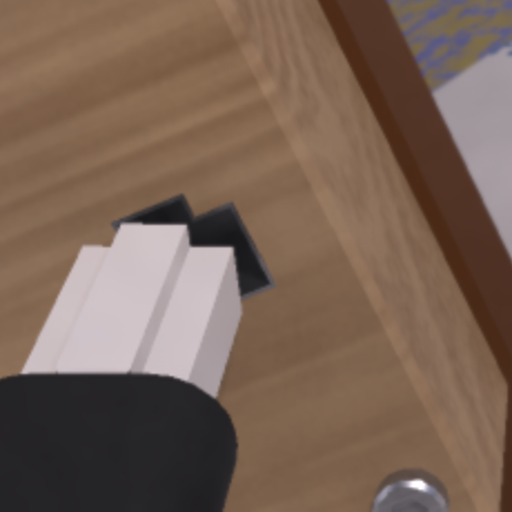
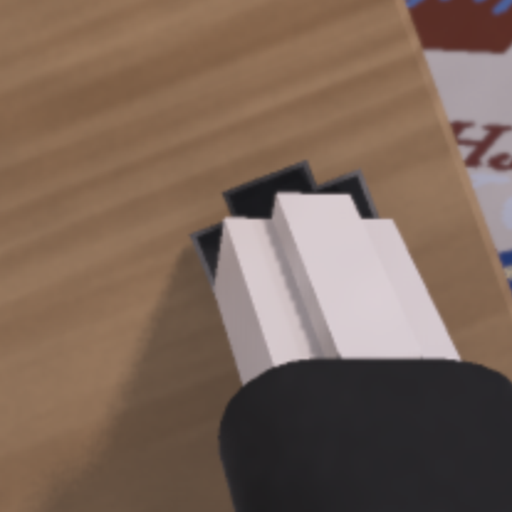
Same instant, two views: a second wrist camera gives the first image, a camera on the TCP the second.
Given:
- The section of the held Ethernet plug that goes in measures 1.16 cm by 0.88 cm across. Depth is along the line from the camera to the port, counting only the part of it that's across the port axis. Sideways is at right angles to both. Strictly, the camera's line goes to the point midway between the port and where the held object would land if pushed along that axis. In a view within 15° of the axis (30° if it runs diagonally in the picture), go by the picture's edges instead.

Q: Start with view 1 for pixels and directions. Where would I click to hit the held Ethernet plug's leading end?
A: (164, 277)

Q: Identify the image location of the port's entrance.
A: (182, 273)

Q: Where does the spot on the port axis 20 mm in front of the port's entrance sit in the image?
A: (97, 422)

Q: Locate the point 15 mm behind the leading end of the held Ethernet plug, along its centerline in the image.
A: (104, 430)

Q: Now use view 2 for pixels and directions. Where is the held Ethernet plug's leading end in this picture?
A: (300, 252)

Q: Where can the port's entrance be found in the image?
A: (293, 248)

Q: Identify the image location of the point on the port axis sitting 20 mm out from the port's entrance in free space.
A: (392, 413)

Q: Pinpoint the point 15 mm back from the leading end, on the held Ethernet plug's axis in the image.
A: (367, 421)

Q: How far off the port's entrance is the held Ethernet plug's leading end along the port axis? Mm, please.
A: 3.1 mm

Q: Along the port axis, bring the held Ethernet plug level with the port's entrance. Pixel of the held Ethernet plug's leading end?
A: (287, 231)

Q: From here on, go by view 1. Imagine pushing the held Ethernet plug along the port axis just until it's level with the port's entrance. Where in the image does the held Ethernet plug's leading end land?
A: (175, 258)

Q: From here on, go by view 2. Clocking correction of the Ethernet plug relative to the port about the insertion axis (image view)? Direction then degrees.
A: CCW 23 deg

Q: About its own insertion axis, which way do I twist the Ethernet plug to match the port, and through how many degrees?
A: Counterclockwise, through 23 degrees.

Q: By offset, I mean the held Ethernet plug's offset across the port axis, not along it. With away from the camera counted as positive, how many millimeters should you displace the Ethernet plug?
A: 1.4 mm

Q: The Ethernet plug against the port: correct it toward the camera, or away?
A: away

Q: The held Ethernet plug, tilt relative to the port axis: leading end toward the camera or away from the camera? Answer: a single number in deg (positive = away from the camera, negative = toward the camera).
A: -11

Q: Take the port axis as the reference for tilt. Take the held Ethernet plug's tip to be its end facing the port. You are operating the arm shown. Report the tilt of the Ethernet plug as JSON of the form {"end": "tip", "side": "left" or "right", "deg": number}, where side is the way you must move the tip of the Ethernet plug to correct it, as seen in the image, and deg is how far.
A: {"end": "tip", "side": "left", "deg": 7}

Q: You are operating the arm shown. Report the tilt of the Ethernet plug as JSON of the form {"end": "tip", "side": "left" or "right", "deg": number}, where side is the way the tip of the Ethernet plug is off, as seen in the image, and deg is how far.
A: {"end": "tip", "side": "right", "deg": 7}

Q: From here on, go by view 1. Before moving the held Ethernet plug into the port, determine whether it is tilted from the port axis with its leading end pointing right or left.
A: left

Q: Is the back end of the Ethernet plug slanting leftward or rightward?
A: It slants rightward.
